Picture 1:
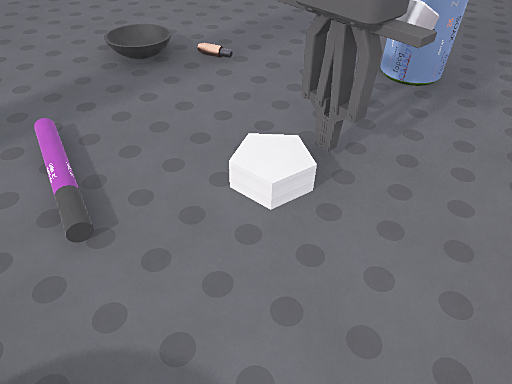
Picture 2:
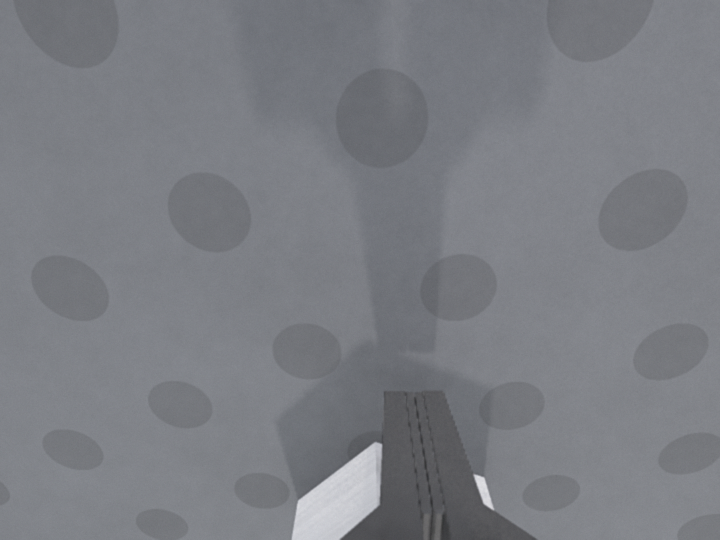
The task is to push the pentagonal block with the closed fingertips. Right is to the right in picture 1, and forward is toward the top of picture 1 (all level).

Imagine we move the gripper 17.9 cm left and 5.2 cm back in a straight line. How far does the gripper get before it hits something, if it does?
About 2.1 cm
